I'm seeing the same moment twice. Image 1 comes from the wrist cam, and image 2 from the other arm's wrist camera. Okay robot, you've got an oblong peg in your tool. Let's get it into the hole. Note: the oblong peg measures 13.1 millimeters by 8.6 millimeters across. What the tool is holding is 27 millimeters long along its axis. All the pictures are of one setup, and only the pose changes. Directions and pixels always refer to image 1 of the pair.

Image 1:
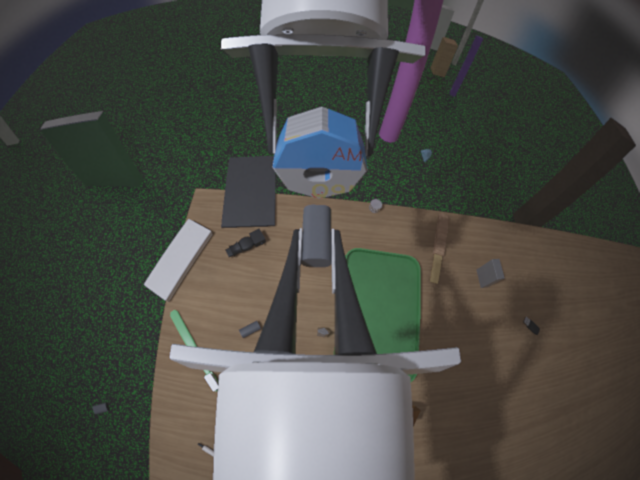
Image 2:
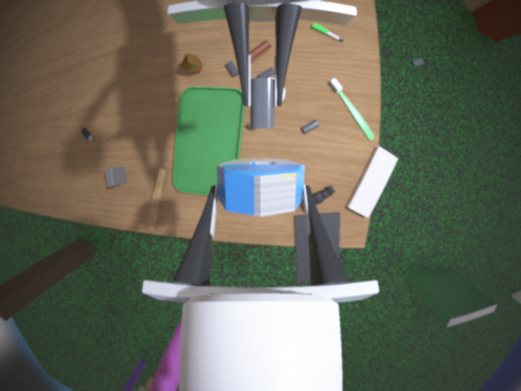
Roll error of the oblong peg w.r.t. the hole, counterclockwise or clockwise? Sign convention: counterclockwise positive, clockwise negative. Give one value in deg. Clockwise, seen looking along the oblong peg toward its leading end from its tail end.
+1

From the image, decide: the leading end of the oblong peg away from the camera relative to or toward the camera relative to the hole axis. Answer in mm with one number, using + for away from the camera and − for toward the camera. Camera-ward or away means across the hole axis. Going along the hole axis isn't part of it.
+5

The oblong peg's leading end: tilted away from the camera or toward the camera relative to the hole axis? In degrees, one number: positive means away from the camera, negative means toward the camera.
-1
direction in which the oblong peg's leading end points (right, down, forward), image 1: [0.01, -0.86, 0.51]
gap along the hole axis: 19 mm

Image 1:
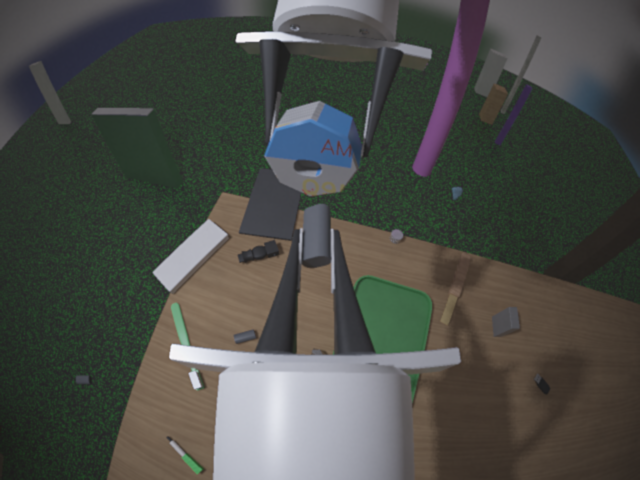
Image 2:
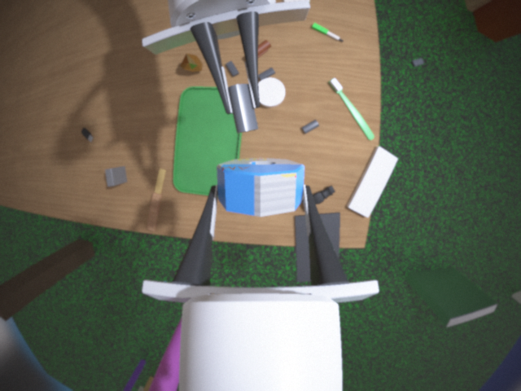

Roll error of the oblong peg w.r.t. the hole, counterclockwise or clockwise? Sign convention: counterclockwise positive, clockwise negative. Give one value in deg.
+29

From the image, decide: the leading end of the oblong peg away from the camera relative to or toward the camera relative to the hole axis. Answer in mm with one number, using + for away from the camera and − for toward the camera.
+9

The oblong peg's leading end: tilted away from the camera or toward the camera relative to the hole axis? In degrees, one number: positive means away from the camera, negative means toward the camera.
-1
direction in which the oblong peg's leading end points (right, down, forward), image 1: [0.01, -0.83, 0.55]
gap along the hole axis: 17 mm

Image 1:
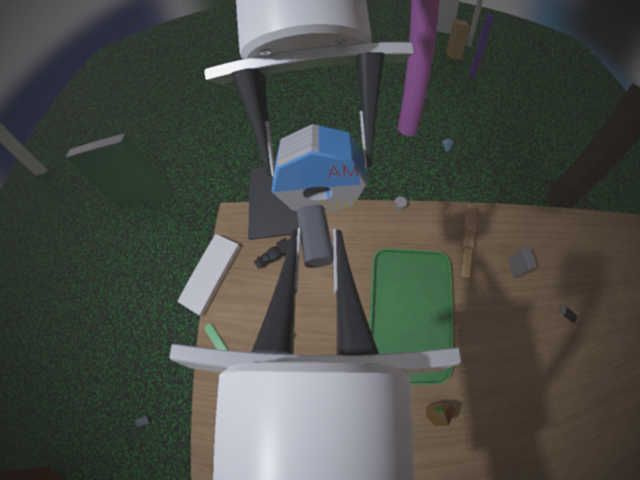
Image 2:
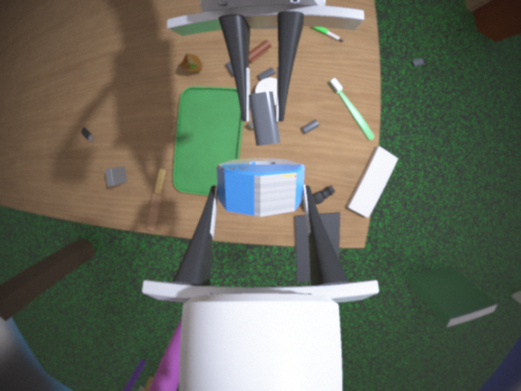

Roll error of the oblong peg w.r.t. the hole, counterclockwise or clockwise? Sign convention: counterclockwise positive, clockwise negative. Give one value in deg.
-5

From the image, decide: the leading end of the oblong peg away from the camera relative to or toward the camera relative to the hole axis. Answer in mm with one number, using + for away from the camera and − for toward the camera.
0

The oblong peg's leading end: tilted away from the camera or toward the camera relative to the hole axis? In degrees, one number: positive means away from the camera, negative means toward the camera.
+1
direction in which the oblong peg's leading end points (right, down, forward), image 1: [-0.15, -0.84, 0.52]
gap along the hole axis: 10 mm

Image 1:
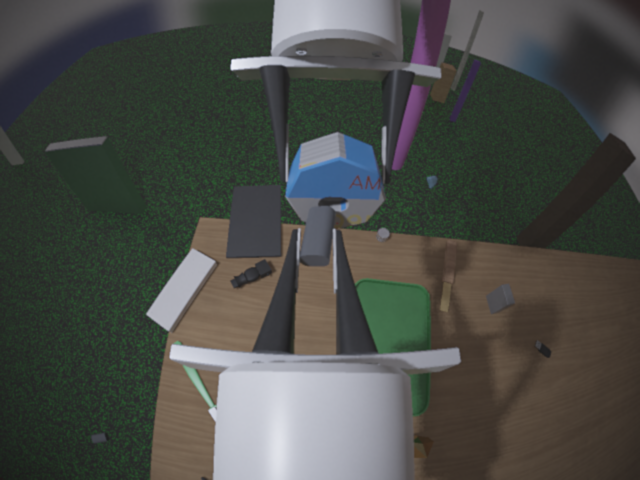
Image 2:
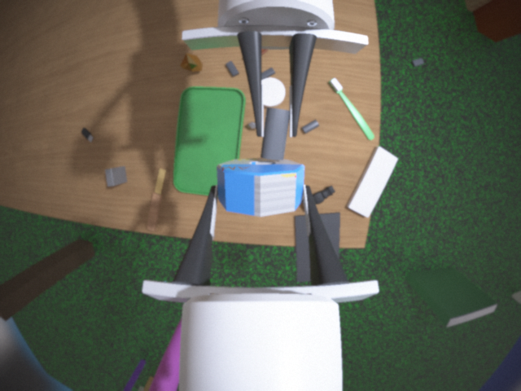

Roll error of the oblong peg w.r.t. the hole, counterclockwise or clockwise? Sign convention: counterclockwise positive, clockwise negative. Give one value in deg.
+12

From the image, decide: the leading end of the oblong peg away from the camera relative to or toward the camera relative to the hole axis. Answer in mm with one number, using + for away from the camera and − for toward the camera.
+3

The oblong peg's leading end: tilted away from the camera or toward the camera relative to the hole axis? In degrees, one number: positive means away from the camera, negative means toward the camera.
0
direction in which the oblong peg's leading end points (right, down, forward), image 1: [0.13, -0.79, 0.60]
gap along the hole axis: 2 mm
